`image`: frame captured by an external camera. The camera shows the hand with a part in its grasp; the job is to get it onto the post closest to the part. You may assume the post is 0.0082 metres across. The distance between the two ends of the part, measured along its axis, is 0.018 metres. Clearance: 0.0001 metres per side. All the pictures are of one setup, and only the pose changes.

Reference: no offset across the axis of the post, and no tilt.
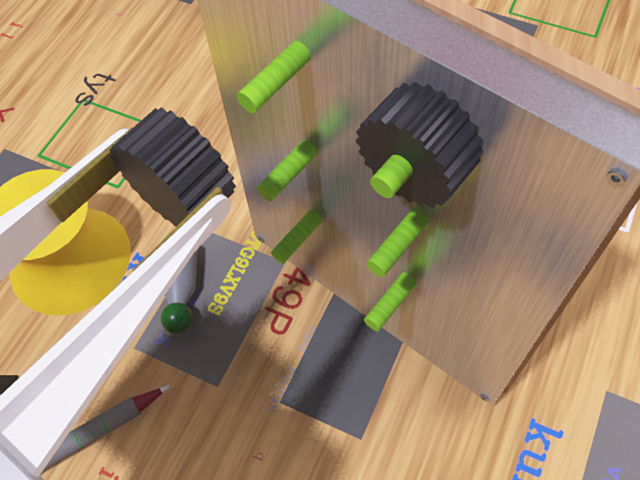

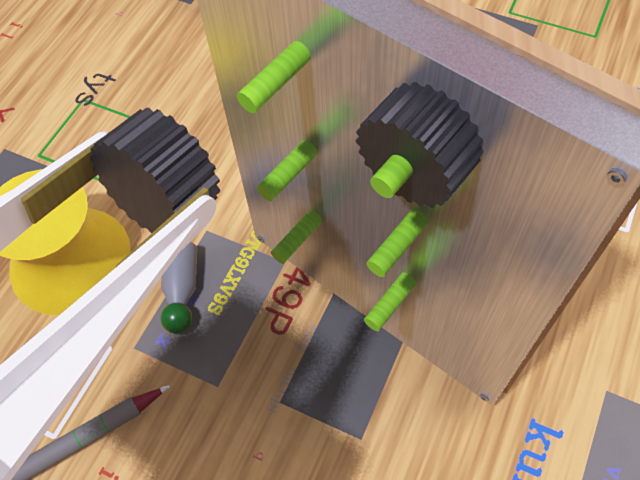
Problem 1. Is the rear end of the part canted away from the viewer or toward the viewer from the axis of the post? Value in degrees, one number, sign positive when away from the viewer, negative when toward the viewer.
-10
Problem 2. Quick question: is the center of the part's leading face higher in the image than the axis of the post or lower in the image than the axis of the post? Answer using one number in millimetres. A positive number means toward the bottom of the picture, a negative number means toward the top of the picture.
-2
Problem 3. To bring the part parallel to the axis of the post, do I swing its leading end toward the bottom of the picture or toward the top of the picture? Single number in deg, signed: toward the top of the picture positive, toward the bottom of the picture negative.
+3
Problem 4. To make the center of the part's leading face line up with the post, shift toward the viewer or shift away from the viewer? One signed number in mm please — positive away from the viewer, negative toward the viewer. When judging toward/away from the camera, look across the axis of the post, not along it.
+2
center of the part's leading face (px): [176, 157]
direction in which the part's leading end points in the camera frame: [0.58, -0.63, 0.51]

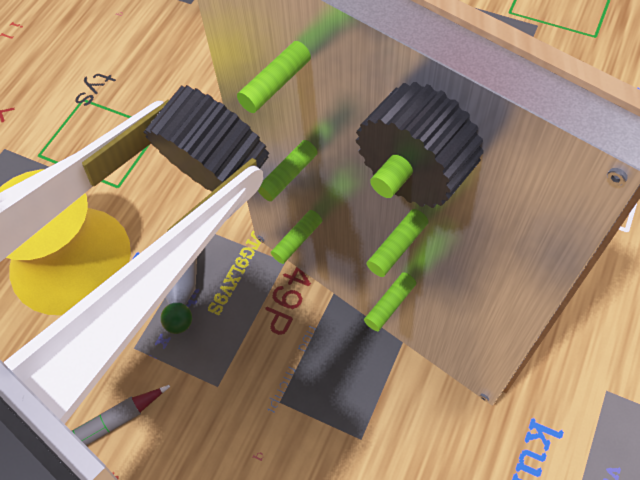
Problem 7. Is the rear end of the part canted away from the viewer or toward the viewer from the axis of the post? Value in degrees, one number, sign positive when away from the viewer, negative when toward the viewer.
+8
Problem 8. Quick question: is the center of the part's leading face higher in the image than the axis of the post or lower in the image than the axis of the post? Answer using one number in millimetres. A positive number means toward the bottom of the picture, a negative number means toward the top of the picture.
0
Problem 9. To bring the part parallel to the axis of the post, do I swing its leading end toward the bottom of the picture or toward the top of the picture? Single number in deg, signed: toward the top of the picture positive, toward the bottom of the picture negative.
-8
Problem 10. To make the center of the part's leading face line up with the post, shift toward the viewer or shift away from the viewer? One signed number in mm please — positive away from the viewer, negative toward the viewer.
+1
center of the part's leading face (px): [224, 123]
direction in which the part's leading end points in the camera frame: [0.57, -0.80, 0.20]

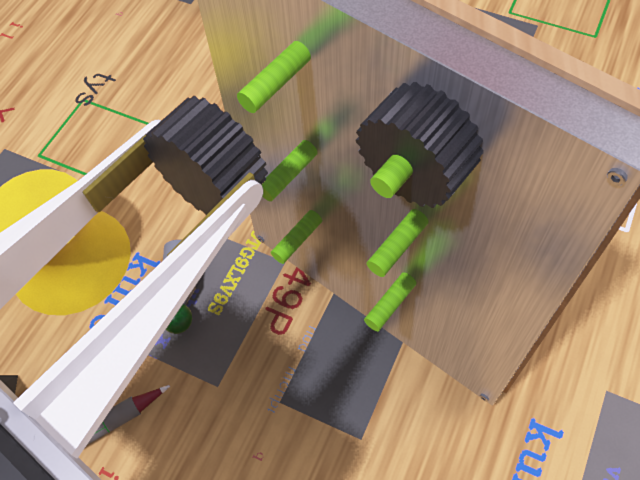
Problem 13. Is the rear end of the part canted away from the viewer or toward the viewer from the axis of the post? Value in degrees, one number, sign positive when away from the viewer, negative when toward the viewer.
-1
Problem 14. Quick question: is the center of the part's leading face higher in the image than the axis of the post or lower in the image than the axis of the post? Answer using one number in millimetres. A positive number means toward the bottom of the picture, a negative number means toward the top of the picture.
+4
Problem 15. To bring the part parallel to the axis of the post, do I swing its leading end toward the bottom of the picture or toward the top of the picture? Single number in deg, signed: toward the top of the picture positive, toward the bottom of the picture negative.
0
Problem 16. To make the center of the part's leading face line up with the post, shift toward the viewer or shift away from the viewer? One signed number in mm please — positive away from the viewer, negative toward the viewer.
+2
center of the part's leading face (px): [225, 141]
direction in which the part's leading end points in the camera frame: [0.62, -0.69, 0.38]

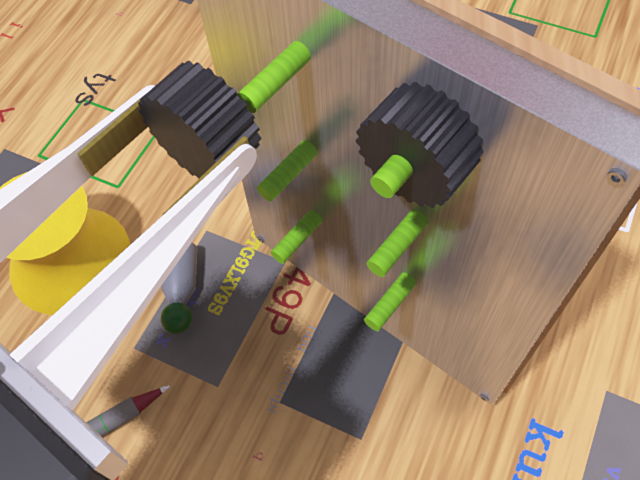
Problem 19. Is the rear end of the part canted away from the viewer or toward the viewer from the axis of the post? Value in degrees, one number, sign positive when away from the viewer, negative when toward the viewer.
0
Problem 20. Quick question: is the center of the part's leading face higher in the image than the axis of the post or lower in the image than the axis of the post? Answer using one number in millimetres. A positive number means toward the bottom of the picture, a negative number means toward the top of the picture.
-5
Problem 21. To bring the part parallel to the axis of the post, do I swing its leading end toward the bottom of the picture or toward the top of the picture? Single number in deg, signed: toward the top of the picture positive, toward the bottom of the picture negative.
0
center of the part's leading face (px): [219, 106]
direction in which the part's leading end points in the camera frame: [0.63, -0.69, 0.36]

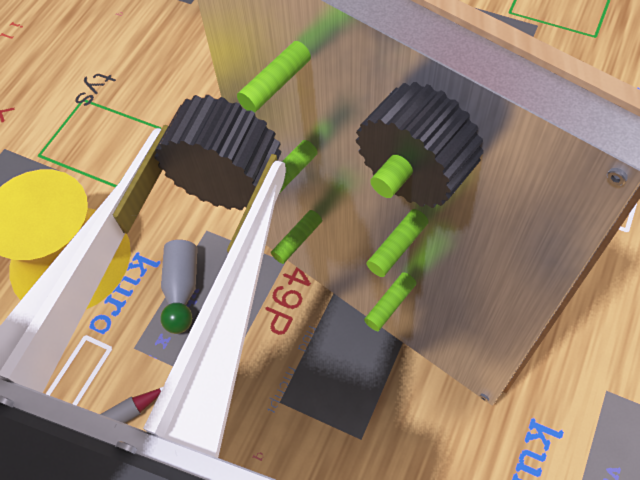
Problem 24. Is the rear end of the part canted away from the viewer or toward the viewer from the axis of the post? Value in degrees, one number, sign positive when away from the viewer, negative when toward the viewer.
-10
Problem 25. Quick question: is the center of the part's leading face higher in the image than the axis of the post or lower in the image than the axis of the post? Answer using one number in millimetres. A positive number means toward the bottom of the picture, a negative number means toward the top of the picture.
+3
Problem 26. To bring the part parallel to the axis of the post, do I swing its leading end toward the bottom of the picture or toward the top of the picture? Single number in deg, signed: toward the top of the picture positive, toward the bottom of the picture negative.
-16
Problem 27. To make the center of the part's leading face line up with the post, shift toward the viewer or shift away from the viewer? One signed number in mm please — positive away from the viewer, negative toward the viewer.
0
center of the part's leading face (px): [230, 132]
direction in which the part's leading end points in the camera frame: [0.34, -0.84, 0.43]

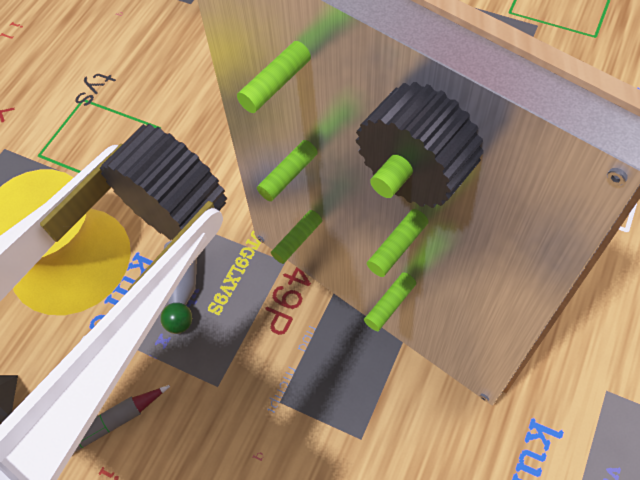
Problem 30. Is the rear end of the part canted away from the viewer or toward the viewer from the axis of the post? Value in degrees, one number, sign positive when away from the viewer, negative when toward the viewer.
+1
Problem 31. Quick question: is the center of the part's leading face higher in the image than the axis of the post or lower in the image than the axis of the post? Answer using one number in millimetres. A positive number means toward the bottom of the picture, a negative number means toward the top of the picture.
+1
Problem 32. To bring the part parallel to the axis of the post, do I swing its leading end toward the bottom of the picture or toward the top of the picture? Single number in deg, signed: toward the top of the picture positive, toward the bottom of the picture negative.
-3
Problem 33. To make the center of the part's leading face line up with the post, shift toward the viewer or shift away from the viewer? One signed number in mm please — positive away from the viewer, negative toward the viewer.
-2
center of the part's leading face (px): [183, 166]
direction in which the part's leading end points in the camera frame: [0.60, -0.73, 0.33]
